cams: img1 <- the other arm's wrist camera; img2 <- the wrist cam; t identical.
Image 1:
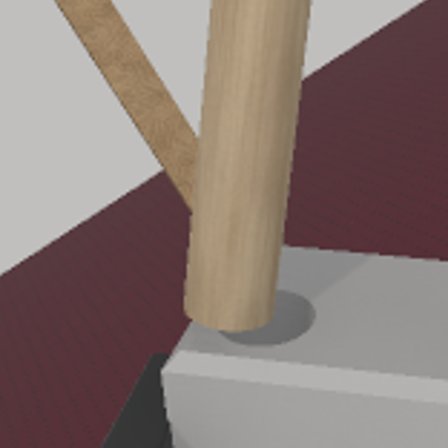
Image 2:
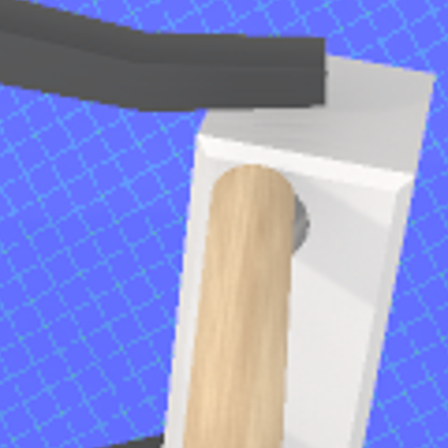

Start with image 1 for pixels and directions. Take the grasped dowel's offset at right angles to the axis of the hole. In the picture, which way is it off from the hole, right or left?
left
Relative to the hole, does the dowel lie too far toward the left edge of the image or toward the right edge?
It lies too far toward the left edge.
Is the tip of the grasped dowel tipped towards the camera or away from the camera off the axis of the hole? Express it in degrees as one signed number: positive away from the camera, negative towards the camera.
-5
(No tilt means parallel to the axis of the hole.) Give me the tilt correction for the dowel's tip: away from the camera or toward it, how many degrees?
Away from the camera, 5°
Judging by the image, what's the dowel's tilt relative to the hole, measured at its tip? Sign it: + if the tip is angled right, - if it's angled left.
-10°
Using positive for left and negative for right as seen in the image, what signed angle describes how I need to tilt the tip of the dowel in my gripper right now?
-10°
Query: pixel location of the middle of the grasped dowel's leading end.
(229, 308)
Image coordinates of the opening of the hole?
(265, 317)
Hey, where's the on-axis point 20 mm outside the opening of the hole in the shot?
(255, 191)
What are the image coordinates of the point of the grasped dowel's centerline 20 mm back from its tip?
(243, 175)
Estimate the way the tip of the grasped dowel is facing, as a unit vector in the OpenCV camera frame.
[-0.15, 0.92, 0.37]
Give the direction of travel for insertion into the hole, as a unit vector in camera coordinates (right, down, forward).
[0.01, 0.88, 0.48]
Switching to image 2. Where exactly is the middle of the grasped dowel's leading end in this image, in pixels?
(253, 198)
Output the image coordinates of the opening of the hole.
(263, 220)
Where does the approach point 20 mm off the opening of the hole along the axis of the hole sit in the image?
(238, 291)
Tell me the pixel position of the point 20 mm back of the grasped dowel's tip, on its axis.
(245, 287)
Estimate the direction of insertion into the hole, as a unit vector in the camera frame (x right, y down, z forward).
[0.18, -0.53, 0.83]
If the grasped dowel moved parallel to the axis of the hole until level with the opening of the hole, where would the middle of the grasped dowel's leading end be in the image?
(255, 191)
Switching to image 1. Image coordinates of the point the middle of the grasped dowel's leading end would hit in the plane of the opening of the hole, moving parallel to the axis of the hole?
(230, 320)
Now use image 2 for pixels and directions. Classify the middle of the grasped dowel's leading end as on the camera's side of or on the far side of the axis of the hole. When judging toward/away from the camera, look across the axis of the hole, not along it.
camera's side
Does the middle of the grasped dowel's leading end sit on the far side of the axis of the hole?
no
